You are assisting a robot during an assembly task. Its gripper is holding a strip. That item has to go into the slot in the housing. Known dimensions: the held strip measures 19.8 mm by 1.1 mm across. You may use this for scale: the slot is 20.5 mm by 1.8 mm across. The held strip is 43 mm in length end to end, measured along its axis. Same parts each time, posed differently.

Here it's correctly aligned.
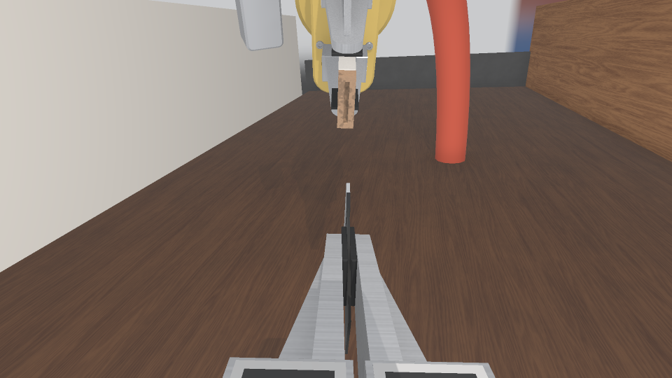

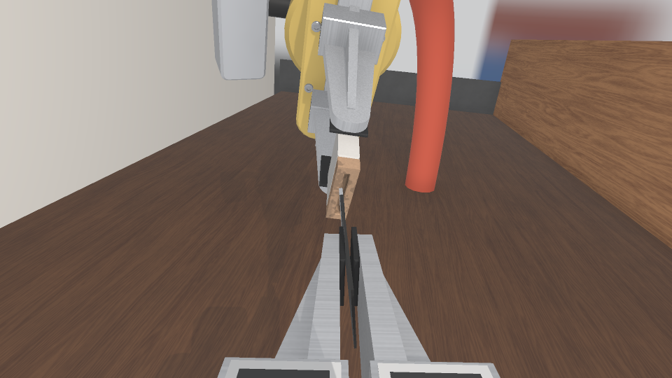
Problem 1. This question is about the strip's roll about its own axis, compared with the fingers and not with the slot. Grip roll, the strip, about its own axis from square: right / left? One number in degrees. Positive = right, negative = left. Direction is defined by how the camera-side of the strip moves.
-5
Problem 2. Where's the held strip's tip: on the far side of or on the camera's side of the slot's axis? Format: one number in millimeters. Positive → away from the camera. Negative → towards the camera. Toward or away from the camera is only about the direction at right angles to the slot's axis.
0.1
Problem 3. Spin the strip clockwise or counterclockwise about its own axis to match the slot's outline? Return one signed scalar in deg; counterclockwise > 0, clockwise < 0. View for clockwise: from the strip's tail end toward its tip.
-13
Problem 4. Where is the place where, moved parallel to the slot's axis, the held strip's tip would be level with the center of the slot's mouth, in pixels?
(342, 195)
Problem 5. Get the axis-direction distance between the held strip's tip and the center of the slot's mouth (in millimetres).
8.2

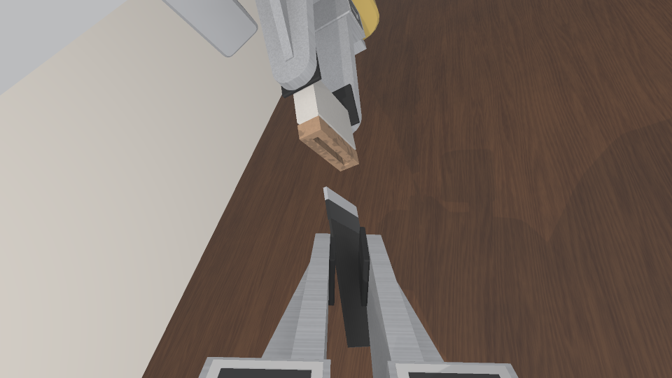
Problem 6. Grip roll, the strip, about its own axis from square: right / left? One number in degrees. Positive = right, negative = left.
-30
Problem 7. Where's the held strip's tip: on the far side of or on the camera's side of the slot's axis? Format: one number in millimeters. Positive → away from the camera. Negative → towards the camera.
4.1
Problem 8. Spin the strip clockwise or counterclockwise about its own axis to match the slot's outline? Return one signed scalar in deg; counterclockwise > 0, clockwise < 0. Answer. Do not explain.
0
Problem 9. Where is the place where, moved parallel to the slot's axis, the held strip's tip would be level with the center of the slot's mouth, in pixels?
(333, 158)
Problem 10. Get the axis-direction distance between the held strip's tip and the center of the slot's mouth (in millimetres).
14.3

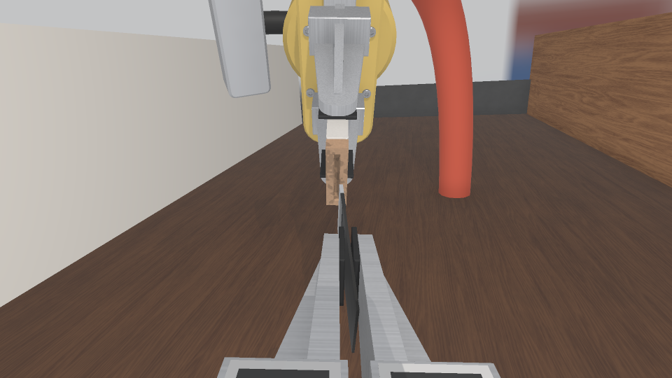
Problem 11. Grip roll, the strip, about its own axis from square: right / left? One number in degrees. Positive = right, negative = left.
0
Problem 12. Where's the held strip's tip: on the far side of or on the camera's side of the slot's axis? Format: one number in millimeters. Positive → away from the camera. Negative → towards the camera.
2.3
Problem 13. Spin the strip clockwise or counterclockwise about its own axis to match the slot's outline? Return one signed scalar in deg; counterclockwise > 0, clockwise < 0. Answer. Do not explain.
1
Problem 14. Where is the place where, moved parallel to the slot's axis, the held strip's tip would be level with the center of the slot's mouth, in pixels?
(340, 183)
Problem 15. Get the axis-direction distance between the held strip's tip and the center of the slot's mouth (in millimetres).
11.8

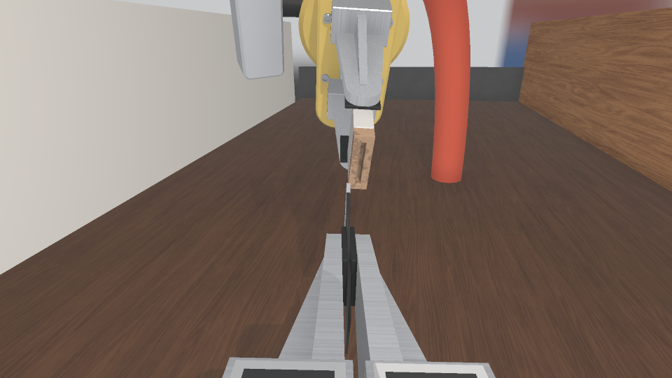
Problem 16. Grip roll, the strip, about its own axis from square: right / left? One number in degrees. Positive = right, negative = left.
0
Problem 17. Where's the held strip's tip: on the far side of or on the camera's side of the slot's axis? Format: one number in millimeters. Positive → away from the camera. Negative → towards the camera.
-3.6
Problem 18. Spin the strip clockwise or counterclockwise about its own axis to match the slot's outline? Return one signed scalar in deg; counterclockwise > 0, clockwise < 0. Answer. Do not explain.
-2
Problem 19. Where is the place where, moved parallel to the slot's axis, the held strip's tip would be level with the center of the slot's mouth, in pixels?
(346, 157)
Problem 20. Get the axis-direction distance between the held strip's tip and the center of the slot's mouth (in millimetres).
23.3

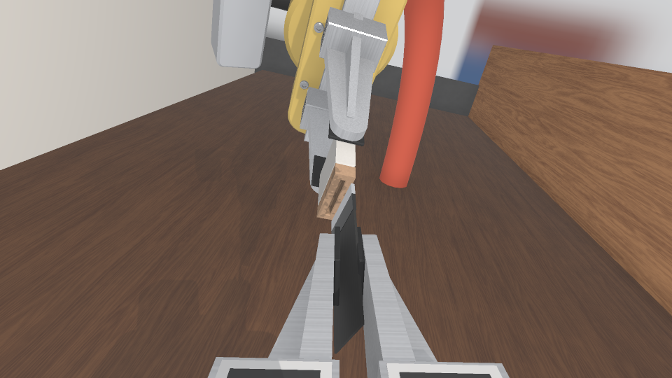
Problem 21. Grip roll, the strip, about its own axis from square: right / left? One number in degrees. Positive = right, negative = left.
17
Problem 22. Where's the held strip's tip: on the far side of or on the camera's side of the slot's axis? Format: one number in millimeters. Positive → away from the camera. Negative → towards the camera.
-12.0
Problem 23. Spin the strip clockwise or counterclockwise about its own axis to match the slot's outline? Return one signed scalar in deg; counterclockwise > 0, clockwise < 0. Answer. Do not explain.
2
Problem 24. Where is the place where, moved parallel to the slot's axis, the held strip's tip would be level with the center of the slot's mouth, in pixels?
(342, 176)
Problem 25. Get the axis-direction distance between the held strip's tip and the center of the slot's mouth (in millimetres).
12.1

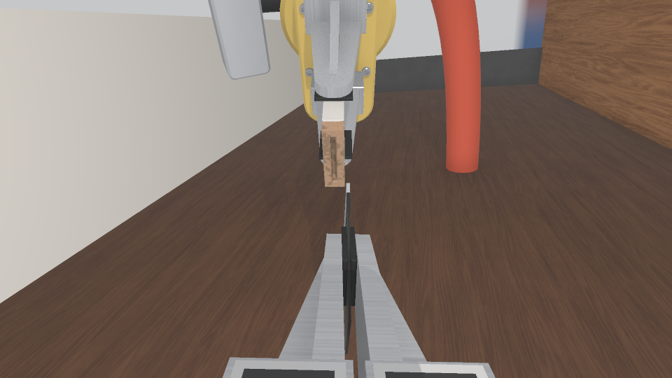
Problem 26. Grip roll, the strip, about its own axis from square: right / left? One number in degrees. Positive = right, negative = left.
0
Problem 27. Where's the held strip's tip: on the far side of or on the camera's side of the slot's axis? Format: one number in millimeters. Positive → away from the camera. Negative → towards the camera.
3.4
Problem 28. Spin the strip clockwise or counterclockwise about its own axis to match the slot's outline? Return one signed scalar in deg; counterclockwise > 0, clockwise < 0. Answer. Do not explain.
2
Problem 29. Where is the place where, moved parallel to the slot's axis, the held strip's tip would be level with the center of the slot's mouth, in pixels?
(346, 168)
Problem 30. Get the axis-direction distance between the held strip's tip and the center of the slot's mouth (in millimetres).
17.2

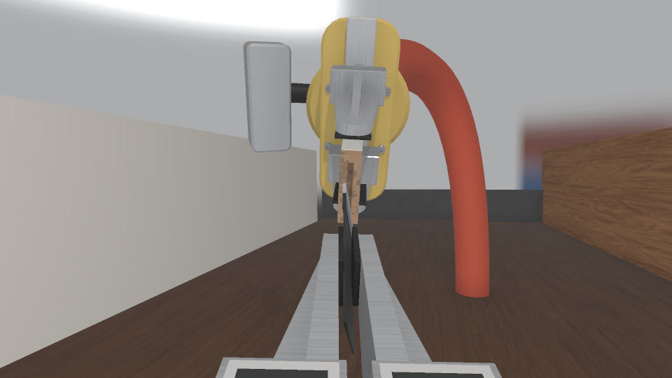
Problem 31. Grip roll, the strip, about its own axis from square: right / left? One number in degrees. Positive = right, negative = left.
-9
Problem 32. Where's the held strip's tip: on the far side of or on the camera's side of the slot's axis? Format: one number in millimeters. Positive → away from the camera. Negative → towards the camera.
0.2
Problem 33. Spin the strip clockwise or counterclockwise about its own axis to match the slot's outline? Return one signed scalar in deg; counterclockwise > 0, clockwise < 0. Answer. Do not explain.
-9
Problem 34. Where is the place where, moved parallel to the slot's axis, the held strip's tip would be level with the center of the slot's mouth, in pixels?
(349, 191)
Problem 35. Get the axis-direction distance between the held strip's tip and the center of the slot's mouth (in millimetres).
9.4
